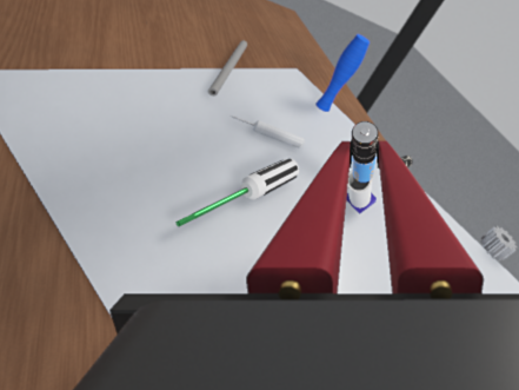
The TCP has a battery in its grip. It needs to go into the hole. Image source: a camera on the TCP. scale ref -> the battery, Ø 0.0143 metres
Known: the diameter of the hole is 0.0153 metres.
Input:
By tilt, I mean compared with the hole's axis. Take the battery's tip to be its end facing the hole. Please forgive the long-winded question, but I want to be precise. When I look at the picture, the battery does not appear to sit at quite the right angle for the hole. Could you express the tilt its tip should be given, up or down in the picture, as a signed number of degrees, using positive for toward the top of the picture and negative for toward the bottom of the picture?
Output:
+9°
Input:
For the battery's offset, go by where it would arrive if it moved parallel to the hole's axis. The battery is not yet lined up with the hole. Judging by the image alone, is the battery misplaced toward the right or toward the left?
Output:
Toward the right
